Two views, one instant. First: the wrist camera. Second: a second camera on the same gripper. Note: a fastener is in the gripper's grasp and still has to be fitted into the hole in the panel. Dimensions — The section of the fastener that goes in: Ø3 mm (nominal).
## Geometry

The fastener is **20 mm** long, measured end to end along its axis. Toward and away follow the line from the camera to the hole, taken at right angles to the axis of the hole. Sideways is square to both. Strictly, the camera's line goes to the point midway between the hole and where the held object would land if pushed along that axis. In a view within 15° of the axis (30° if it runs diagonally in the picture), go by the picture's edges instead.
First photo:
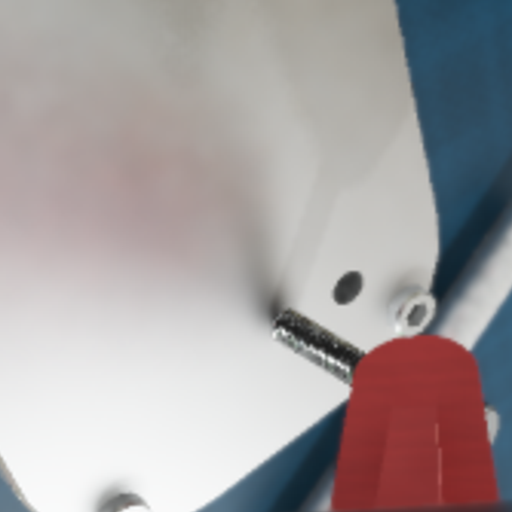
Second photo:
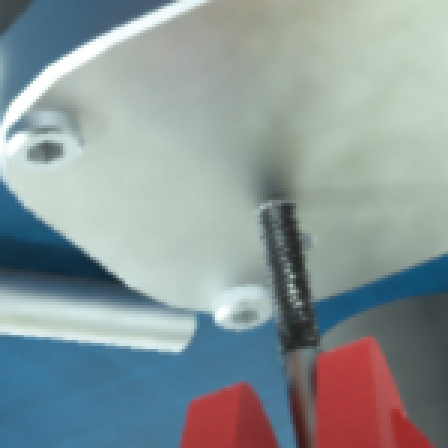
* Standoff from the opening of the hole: 0 mm
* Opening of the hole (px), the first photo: (348, 287)
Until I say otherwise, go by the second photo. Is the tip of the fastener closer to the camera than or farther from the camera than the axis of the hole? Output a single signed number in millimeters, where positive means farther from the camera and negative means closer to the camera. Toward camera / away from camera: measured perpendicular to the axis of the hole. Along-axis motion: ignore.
-7
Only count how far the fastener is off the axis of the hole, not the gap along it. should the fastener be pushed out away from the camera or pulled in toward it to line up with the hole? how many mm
pushed out away from the camera, 7 mm
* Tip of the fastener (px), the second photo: (275, 207)
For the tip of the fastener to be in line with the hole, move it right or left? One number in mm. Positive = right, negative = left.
1
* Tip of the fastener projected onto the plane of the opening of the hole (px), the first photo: (280, 321)
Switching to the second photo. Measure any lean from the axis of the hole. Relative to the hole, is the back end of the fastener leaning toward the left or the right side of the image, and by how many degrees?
Toward the left side, 4 degrees
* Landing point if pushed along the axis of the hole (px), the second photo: (274, 201)
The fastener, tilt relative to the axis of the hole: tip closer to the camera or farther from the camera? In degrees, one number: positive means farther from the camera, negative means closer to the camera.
-11
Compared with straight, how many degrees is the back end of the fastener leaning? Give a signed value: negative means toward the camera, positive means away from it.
+11°
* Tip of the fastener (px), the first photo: (283, 323)
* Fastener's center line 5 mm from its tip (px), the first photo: (329, 351)
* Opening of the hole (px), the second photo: (293, 245)
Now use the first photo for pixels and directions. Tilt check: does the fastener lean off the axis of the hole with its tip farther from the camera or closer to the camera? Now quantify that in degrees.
Closer, 10°
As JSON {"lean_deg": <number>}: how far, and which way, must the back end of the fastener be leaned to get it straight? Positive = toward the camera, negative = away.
{"lean_deg": 10}
